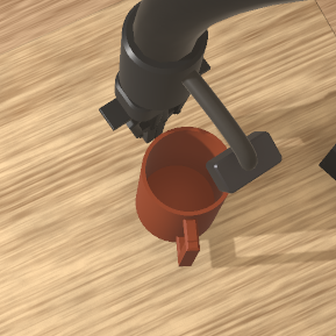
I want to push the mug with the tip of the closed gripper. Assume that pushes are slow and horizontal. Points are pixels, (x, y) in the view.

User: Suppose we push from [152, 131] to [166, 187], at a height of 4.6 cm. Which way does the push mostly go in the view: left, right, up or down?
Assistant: down

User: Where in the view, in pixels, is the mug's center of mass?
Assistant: [181, 196]

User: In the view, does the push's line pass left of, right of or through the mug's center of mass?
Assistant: Left of it

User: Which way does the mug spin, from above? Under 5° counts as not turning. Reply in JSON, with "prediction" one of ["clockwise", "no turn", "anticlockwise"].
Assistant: {"prediction": "anticlockwise"}
